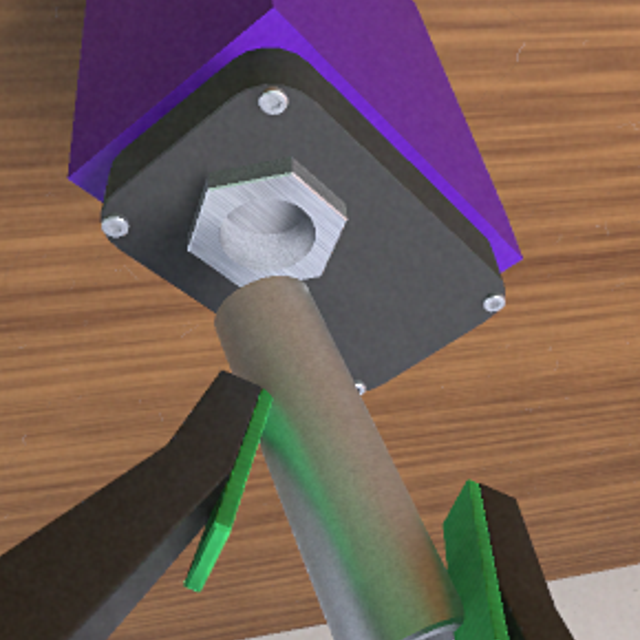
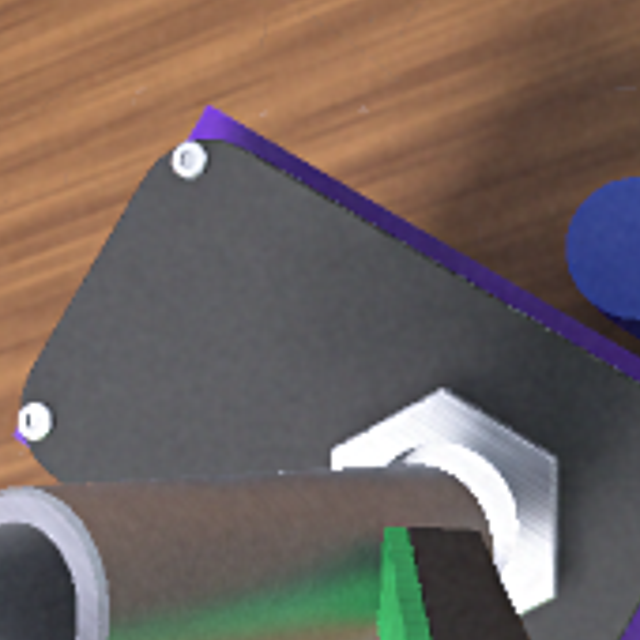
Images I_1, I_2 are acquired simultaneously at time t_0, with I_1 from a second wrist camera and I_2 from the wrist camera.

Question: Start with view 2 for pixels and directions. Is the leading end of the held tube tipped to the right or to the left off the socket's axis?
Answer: right
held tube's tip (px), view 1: (263, 310)
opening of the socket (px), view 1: (267, 235)
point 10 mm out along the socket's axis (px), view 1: (268, 268)
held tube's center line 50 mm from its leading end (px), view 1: (370, 556)
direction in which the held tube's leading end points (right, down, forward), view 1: [-0.43, -0.66, 0.61]
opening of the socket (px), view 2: (439, 521)
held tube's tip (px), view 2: (420, 546)
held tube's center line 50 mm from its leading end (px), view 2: (140, 590)
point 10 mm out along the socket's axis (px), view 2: (426, 528)
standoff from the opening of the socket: 22.7 mm
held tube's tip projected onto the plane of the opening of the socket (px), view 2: (452, 528)
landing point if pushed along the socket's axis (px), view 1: (261, 231)
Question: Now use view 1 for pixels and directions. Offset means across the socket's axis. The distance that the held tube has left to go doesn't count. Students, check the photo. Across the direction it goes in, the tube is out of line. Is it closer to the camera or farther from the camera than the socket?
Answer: Closer
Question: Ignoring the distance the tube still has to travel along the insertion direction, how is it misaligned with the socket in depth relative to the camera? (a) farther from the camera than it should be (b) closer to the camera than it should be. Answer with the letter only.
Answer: b
